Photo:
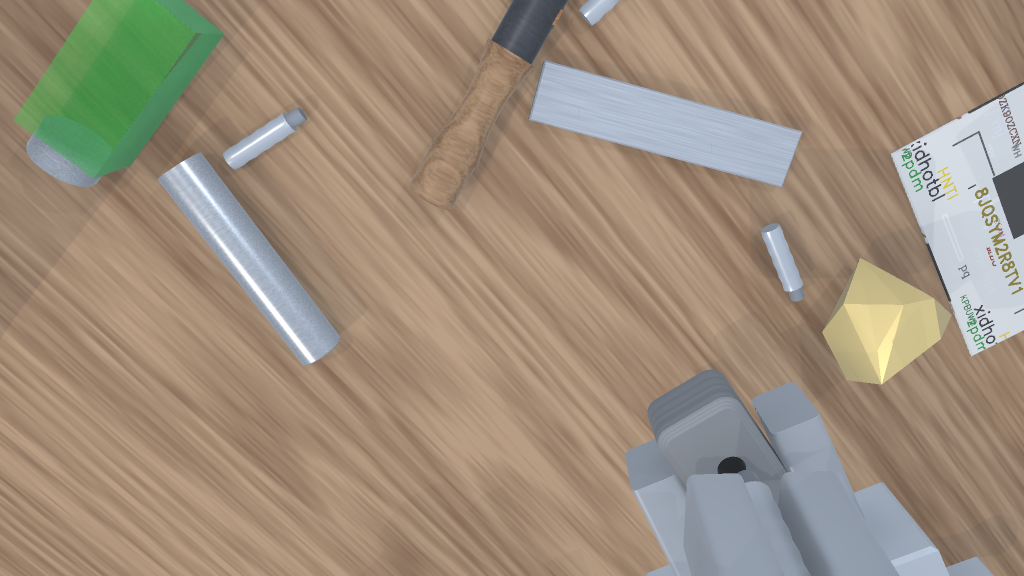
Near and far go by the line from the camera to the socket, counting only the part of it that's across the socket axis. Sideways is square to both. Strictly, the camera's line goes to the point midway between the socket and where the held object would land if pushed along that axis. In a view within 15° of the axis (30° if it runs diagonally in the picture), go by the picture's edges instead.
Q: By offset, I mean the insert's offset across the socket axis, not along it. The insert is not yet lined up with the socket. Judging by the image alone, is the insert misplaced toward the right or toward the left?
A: Toward the right
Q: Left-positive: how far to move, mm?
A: 2 mm
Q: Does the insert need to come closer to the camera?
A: Yes.
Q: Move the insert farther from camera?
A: No
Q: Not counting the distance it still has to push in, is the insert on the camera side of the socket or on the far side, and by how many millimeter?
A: On the far side, 3 mm.
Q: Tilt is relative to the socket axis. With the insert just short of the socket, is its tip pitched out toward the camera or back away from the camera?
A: Out toward the camera
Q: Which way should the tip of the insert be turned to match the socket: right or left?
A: Left
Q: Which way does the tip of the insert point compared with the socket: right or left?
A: Right
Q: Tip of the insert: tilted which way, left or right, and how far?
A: 2° to the right
